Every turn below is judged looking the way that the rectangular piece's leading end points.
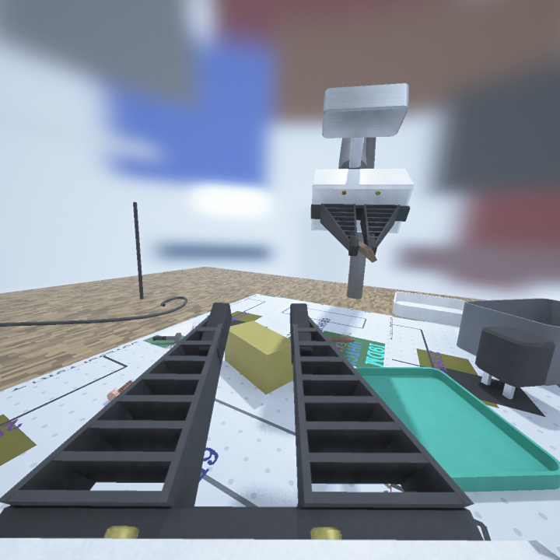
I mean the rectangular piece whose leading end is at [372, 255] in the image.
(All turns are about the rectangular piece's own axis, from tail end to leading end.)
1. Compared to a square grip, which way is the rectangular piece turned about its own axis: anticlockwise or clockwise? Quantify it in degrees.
31 degrees clockwise
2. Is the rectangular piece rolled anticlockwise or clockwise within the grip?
Clockwise
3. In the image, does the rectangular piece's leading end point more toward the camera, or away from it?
Toward
